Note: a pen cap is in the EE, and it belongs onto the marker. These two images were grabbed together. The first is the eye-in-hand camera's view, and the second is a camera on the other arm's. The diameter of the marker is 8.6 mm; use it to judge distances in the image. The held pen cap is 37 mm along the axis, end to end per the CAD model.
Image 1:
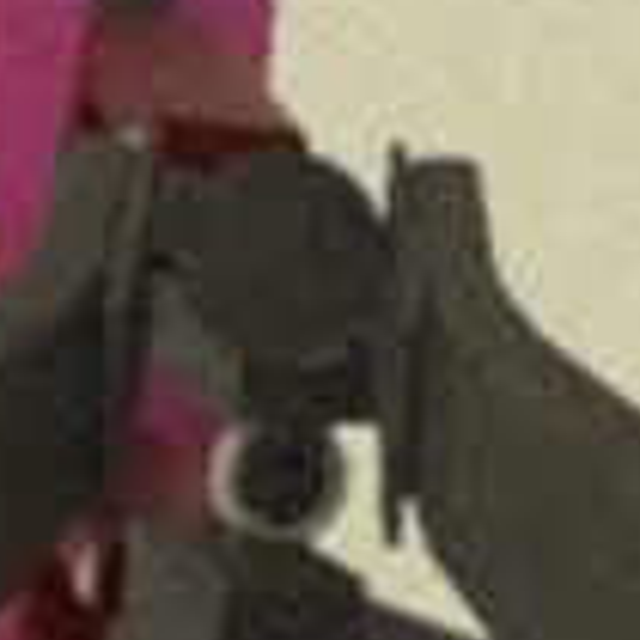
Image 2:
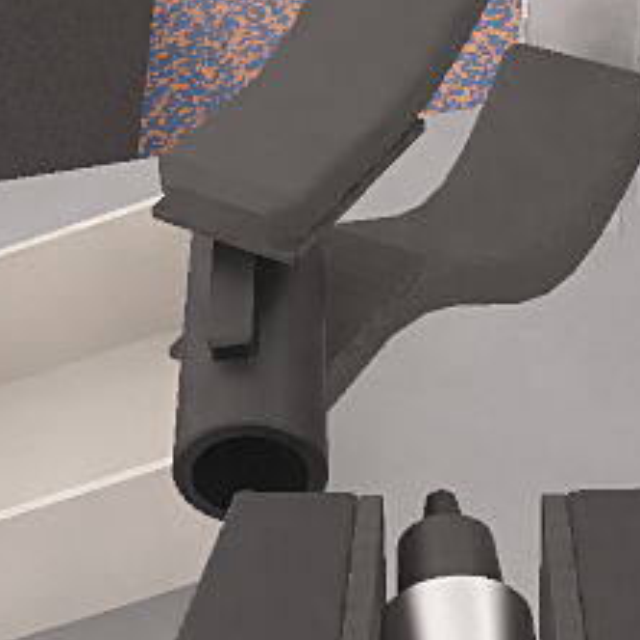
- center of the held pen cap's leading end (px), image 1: (292, 286)
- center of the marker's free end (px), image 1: (284, 484)
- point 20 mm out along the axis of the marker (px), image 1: (288, 498)
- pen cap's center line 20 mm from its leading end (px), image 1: (287, 270)
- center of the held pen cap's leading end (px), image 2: (250, 477)
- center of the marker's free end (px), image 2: (440, 500)
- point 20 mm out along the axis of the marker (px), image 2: (423, 343)
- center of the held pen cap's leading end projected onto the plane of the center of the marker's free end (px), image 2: (249, 505)
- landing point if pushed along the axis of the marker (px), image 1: (292, 288)
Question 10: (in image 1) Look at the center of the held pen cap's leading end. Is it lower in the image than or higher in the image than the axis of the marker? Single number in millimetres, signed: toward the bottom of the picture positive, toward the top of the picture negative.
-16
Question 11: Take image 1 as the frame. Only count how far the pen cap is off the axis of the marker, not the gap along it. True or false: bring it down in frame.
True
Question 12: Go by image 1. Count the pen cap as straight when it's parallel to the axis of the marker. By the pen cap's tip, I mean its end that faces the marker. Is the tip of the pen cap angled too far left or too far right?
Too far right
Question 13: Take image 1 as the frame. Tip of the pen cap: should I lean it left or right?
Left.
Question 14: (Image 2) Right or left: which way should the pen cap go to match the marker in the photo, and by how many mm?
Right, 16 mm
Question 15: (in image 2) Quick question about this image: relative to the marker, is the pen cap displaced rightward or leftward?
It's displaced leftward.
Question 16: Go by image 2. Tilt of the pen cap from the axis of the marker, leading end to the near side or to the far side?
far side
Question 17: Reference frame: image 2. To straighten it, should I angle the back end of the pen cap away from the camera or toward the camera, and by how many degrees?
Away from the camera, 2 degrees
